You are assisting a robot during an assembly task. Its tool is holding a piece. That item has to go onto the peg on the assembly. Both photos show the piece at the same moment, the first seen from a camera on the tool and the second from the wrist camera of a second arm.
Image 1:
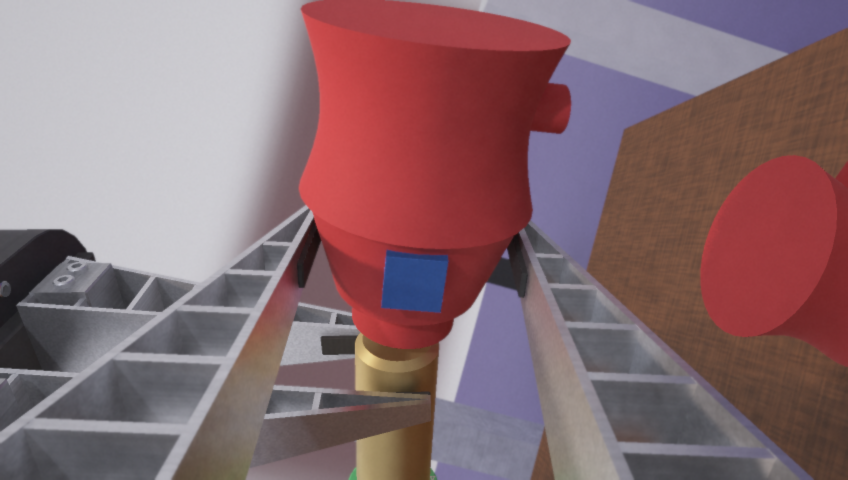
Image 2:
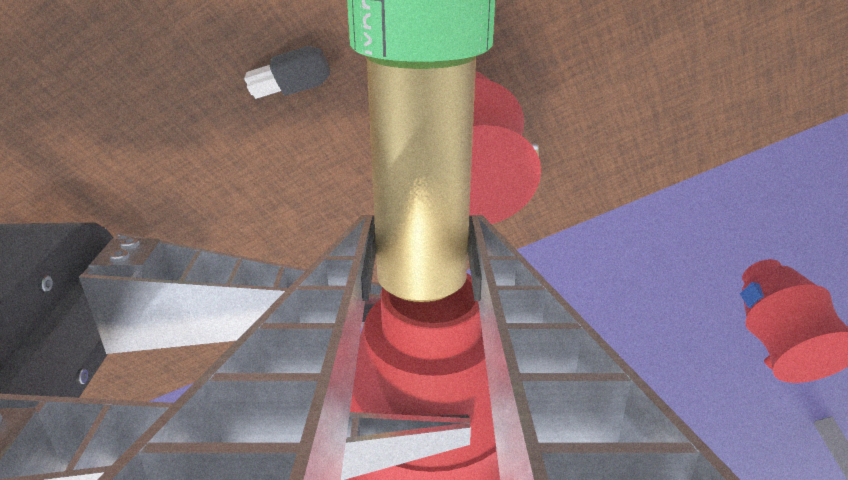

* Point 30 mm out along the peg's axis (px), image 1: (400, 240)
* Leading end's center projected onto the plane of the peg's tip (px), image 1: (402, 332)
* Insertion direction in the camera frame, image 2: [0.00, -0.86, -0.50]
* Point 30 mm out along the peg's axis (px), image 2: (422, 367)
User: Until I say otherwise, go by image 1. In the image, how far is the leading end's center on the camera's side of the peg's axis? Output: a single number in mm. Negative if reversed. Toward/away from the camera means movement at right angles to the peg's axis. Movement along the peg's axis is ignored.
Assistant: -3
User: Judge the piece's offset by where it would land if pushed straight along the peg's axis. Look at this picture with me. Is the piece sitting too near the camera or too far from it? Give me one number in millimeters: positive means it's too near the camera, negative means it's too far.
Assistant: -3 mm
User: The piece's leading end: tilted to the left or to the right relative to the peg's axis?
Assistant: Left
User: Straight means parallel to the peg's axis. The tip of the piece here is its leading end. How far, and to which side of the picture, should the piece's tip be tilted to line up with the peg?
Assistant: 4° to the right
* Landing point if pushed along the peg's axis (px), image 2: (432, 277)
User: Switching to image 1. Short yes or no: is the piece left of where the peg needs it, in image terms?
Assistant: No
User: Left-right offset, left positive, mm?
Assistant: -1 mm
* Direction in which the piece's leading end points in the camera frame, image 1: [-0.11, 0.87, 0.48]
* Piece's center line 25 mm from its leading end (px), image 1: (412, 236)
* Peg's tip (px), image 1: (397, 338)
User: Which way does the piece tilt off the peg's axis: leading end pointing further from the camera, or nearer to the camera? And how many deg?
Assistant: 1° further
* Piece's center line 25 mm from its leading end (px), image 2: (430, 360)
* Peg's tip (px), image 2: (421, 280)
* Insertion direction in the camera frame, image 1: [-0.05, 0.88, 0.47]
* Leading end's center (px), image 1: (402, 317)
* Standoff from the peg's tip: 5 mm
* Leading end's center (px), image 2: (432, 293)
